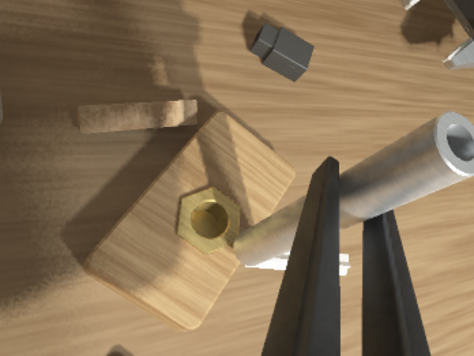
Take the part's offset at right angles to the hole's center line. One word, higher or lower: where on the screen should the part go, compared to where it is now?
higher
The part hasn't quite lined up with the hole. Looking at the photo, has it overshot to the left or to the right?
It has overshot to the right.
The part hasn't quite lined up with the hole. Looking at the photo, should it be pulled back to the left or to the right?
It should be pulled back to the left.
